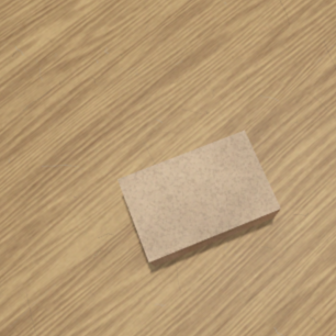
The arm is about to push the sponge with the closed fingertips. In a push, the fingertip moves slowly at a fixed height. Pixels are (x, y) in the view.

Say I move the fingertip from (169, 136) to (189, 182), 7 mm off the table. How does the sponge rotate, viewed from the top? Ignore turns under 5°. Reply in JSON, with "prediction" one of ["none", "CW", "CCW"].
{"prediction": "none"}
